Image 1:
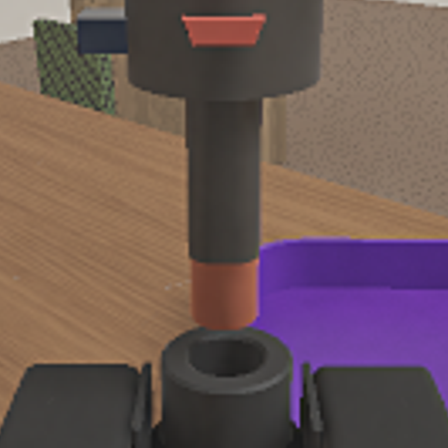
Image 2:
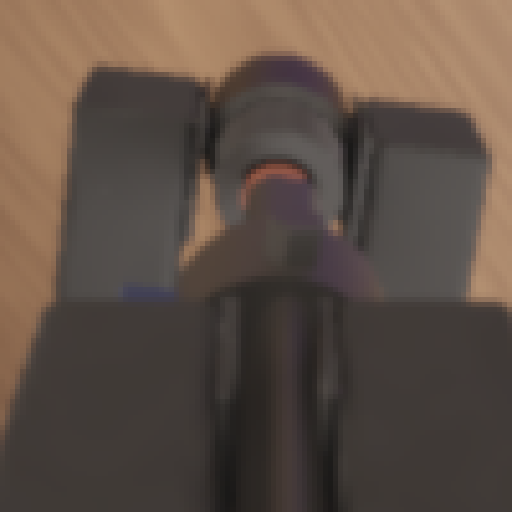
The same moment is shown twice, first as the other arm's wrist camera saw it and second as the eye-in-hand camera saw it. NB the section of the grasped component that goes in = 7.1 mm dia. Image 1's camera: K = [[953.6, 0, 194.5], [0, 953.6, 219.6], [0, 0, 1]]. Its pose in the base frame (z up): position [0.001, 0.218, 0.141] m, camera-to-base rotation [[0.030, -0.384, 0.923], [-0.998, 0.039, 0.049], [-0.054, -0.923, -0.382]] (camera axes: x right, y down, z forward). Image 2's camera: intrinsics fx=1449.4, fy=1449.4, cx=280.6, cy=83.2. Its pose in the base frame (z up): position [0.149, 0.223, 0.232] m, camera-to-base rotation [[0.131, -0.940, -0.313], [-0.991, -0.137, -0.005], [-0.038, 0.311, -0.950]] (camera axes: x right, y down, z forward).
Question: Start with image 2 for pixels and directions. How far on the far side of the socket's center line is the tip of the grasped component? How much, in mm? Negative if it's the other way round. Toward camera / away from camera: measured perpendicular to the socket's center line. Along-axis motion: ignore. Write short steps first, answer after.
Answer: Image 2: tip at [277, 196], socket at [278, 192]
Image 1: tip at [224, 315], socket at [226, 354]
Let g be the gap along the axis, d the offset away from image 2's camera, and s the offset to the right in image 2
s ≈ -0.1 mm
In image 2 it looks 0.3 mm out along the axis: 0.39 g + 0.92 d = 0.3
In image 1 it looks 4.1 mm out along the axis: 0.86 g - 0.51 d + 0.07 s = 4.1
Solving: g = 4.0 mm, d = -1.4 mm
Answer: -1.4
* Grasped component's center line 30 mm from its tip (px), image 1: [223, 32]
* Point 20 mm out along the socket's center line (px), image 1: [226, 177]
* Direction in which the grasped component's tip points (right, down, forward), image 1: [0.01, 0.92, 0.39]
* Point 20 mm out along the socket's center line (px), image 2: [278, 276]
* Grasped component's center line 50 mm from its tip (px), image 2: [277, 472]
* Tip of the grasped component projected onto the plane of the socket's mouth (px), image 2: [277, 181]
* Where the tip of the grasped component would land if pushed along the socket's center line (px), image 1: [224, 348]
